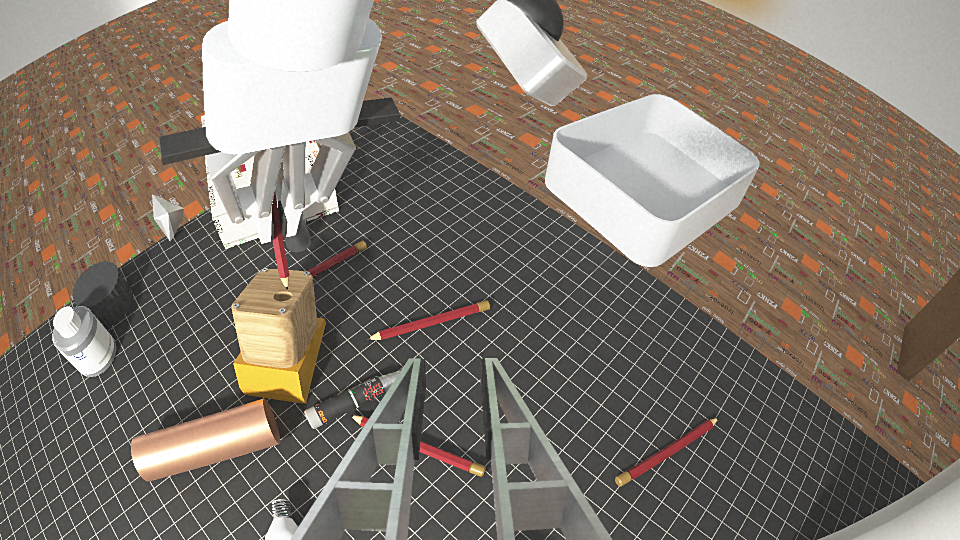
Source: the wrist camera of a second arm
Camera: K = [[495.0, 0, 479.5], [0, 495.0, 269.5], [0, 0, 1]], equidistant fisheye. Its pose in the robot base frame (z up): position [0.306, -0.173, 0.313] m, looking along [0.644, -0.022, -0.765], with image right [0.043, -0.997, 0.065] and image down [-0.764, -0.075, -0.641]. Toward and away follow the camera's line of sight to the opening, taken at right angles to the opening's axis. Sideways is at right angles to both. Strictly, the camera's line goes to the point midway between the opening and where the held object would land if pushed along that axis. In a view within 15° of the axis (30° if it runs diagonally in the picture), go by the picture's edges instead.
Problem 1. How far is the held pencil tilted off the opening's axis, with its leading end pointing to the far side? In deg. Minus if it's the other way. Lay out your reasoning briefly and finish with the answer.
Leading end at (287, 289)
50 mm back along its center line: (273, 215)
If it were straight, that would be at (279, 216)
The difference has a component of 2.4 px to the far side
At about 0.58 px/mm, that's 2.4 / 0.58 = 4.1 mm
Its back end leans asin(4.1 / 50) = 5° that way, so its leading end points to the near side
Answer: -5

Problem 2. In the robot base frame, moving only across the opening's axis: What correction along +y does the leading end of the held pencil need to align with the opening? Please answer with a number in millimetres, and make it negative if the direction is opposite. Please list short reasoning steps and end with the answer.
Move right ≈ -3.5 mm, along [0.38, -0.91, -0.16]
Move to the far side ≈ 3.5 mm, along [0.84, 0.41, -0.35]
y: -3.5 × -0.91 + 3.5 × 0.41 = 4.6 mm
Answer: 4.6

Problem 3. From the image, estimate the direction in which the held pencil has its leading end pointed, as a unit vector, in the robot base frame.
[-0.42, -0.10, -0.90]

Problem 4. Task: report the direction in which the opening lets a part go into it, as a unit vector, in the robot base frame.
[-0.39, 0.00, -0.92]

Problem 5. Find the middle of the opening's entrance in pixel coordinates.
(282, 296)

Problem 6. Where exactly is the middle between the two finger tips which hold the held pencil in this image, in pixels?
(275, 228)

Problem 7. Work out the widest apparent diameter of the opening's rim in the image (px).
19 px

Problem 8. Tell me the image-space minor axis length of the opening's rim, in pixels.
10 px

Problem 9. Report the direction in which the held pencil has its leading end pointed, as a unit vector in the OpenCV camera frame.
[0.02, 0.91, 0.42]

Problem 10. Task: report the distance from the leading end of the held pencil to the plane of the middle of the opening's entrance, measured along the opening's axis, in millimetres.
6.7 mm

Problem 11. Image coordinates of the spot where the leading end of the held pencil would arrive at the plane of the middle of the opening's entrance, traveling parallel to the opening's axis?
(288, 298)
